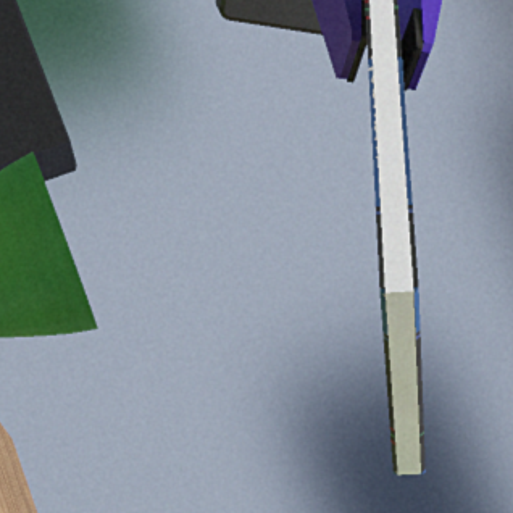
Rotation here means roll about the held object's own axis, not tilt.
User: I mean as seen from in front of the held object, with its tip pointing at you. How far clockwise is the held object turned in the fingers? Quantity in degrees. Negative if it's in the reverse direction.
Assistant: -17.1
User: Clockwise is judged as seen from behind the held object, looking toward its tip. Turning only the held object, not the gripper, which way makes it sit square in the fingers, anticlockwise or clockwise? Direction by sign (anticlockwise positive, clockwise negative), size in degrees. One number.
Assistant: 17.1
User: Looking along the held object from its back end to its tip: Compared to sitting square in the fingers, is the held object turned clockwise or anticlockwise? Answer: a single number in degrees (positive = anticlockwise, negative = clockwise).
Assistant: -17.1
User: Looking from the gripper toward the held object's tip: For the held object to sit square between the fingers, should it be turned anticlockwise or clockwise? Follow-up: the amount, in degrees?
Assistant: anticlockwise, 17.1°
